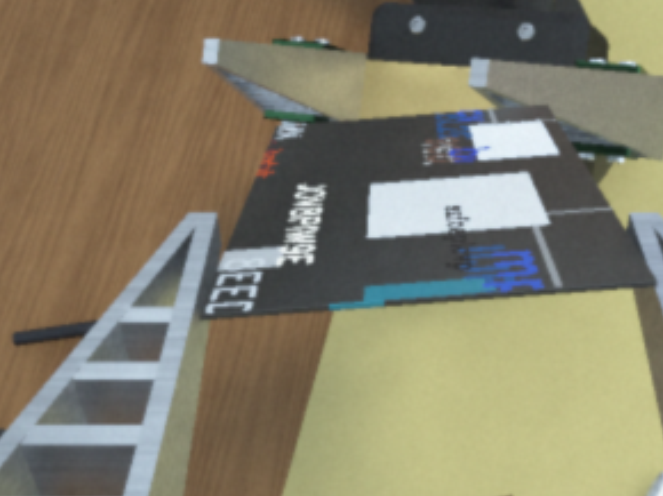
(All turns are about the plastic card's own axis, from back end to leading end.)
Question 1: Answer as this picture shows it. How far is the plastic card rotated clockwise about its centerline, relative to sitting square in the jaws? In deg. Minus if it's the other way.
-5
